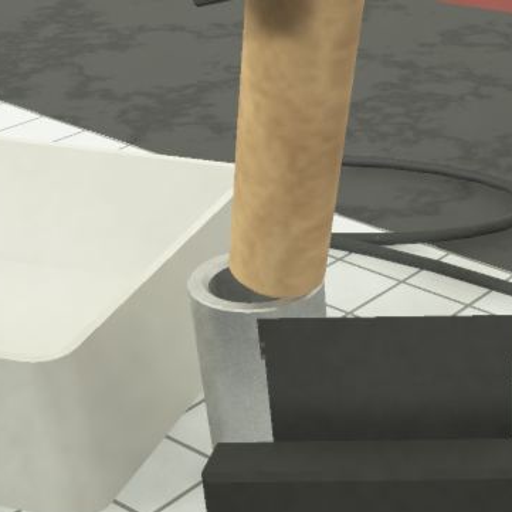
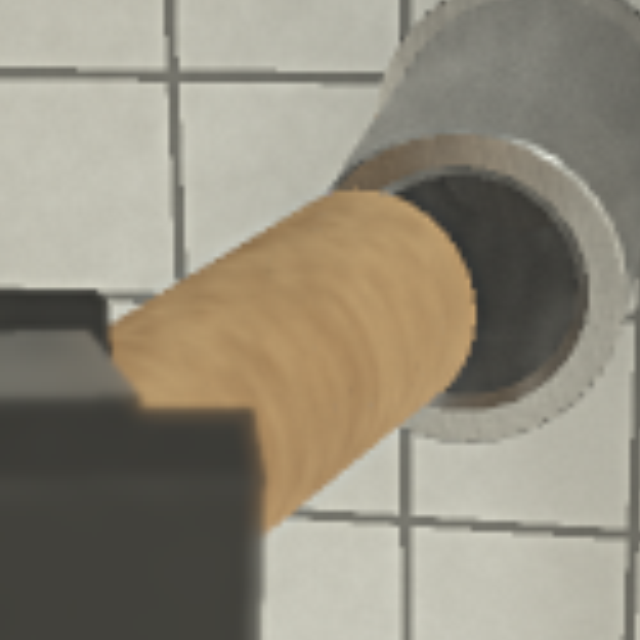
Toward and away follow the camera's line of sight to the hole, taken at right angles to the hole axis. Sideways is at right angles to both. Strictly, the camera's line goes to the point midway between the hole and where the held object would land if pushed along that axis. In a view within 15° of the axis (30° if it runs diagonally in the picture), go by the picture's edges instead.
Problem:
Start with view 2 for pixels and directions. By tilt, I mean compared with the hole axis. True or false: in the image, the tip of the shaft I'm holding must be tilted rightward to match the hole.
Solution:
False

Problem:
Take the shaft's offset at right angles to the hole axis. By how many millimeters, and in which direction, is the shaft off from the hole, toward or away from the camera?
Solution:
2.4 mm away from the camera

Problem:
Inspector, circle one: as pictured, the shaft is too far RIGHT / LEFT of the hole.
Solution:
Left
